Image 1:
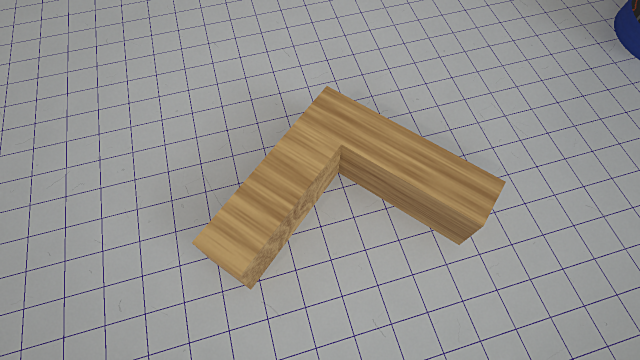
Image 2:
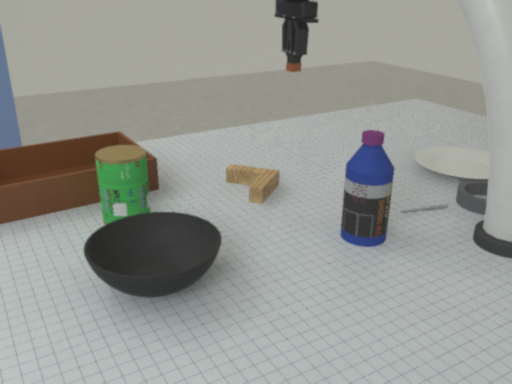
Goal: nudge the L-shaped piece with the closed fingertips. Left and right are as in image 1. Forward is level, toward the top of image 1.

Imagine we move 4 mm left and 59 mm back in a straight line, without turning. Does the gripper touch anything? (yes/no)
no
